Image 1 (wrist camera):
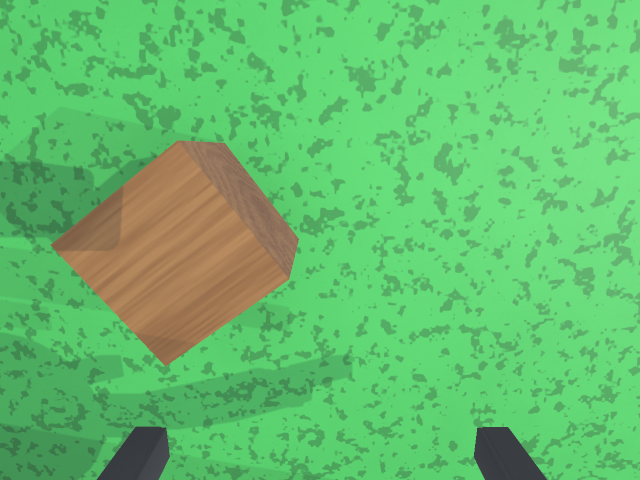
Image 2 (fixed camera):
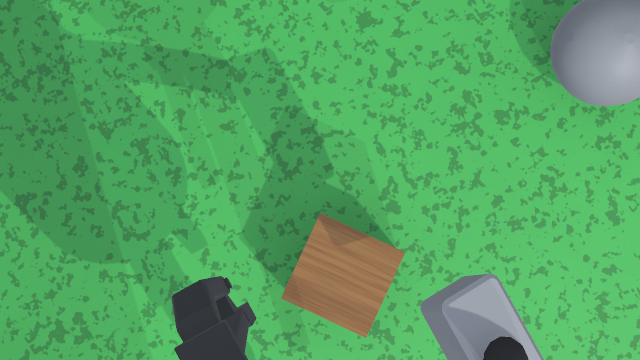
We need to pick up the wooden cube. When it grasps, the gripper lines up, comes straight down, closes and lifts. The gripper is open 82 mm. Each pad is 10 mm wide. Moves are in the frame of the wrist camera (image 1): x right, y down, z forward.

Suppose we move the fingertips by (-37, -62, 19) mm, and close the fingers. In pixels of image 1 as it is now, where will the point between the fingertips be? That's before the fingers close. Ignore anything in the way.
(204, 215)

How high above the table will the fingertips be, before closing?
17 mm

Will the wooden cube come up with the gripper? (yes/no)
yes
